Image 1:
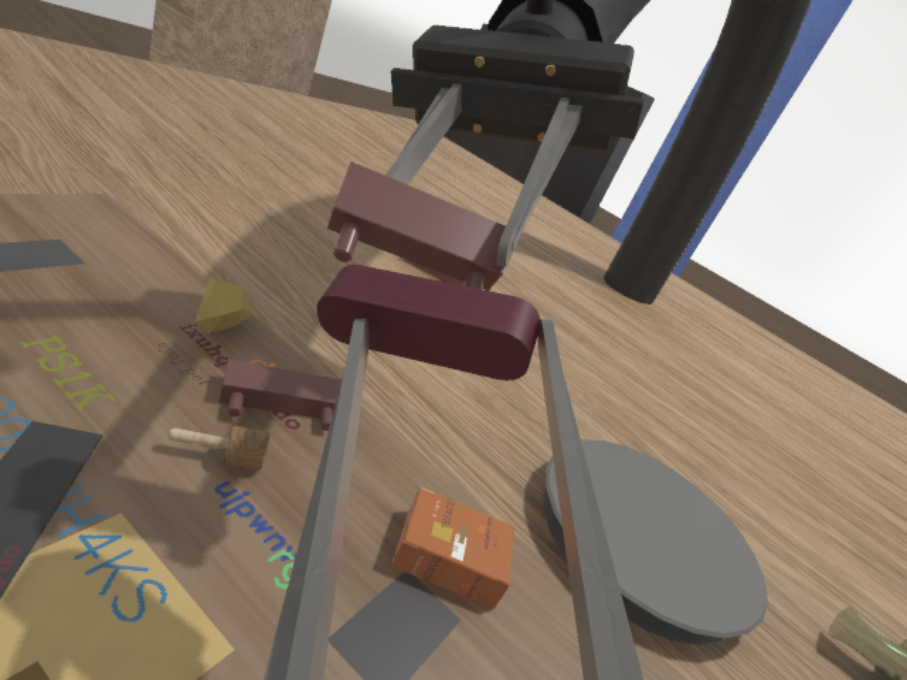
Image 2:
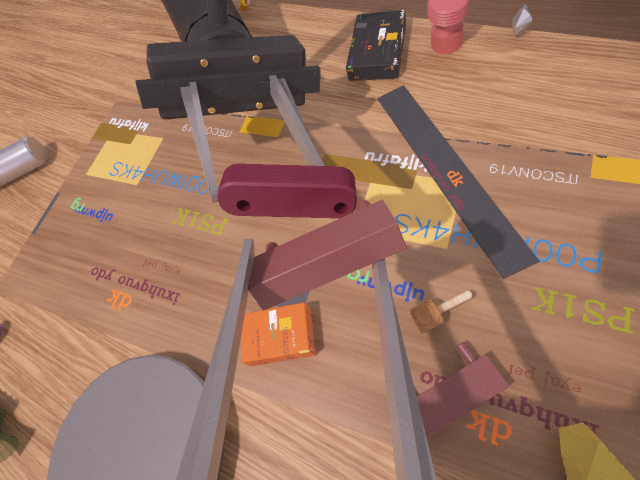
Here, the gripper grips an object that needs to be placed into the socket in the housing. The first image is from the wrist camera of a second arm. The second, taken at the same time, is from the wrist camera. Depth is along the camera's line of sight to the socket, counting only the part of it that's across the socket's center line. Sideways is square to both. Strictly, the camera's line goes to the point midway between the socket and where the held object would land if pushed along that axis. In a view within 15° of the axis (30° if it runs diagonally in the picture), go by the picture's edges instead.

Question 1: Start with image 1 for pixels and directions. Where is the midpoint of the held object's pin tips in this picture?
(407, 281)
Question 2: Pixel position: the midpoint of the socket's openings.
(430, 307)
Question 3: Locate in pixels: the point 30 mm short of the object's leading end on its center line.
(426, 214)
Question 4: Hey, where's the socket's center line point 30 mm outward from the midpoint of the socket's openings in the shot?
(458, 250)
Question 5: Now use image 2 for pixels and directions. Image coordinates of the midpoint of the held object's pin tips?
(317, 226)
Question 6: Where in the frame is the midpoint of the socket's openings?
(292, 207)
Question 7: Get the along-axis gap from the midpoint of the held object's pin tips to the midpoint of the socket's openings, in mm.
11.4 mm
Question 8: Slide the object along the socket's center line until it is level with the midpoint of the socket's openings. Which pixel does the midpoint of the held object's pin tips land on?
(317, 210)
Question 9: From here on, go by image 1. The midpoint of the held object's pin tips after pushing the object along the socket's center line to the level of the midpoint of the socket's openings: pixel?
(395, 304)
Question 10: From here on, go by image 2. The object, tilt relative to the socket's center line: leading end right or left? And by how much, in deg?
Left, 6°
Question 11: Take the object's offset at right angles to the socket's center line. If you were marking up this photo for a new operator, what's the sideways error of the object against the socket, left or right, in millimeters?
Right, 11.7 mm
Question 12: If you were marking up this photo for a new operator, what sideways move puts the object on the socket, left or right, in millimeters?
Left, 11.7 mm
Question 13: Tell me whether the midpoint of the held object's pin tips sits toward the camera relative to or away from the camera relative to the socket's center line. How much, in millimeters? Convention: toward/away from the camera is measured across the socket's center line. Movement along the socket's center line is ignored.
Away, 1.4 mm
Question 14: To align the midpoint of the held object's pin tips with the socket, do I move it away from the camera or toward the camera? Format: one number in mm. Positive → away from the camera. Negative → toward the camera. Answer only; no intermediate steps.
-1.4
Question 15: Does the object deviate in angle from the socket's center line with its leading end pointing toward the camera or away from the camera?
Away
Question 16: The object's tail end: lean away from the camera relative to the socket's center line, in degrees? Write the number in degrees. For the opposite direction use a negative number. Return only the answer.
-14
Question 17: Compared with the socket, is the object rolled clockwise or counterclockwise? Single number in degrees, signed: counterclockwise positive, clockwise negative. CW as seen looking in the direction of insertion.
25
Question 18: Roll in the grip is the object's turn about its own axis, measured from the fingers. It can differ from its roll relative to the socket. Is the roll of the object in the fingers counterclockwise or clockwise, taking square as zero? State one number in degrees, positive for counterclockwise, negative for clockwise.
26
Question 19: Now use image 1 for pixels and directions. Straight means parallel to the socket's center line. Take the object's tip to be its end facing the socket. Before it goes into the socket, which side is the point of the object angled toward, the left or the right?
It's angled toward the right.
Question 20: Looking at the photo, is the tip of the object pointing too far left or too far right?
It's pointing too far right.
